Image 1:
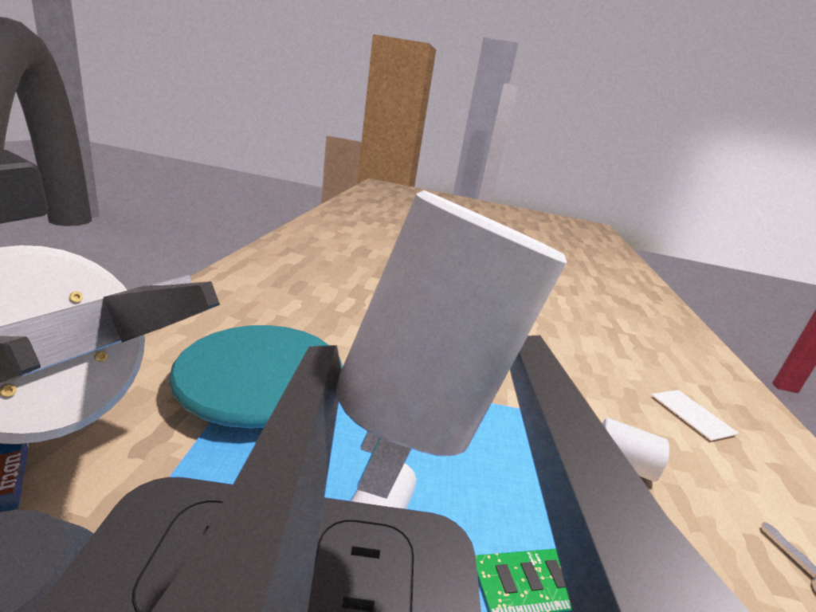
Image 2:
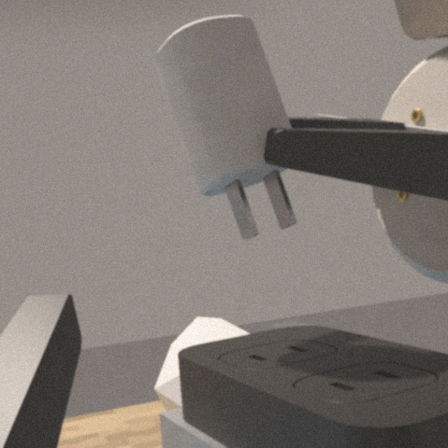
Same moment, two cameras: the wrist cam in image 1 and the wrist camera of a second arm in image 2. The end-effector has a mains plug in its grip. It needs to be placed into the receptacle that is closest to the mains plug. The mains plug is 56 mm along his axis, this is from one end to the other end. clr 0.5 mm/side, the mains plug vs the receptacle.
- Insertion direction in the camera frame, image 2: [0.08, 1.00, 0.05]
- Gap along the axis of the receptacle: 33.1 mm
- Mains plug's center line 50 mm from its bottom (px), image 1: [476, 253]
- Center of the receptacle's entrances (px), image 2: [278, 353]
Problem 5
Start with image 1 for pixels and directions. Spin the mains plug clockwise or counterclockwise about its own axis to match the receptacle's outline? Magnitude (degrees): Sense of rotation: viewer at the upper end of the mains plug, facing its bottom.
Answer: Clockwise, 2.7°
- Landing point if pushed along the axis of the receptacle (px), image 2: [280, 354]
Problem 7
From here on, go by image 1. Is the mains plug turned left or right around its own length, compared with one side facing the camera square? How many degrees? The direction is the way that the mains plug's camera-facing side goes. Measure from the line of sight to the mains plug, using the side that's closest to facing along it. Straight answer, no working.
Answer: Right, 14.7°
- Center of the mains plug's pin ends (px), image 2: [270, 232]
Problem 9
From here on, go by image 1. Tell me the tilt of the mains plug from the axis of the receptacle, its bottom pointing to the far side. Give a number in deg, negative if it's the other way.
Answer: -9.4
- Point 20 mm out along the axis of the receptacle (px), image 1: [372, 518]
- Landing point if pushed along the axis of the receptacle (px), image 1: [355, 574]
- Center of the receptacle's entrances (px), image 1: [362, 576]
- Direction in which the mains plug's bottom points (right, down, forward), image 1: [-0.40, 0.88, 0.25]
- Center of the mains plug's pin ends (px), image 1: [372, 471]
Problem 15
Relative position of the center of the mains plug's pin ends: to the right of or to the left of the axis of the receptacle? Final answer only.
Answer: Left
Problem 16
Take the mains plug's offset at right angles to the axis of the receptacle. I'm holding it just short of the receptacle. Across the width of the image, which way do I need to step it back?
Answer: To the right.
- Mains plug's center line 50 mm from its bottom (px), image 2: [209, 60]
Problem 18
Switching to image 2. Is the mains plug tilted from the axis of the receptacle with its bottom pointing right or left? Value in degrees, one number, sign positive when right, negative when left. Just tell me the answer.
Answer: 15.0
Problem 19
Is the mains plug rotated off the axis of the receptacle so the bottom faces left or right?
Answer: Right
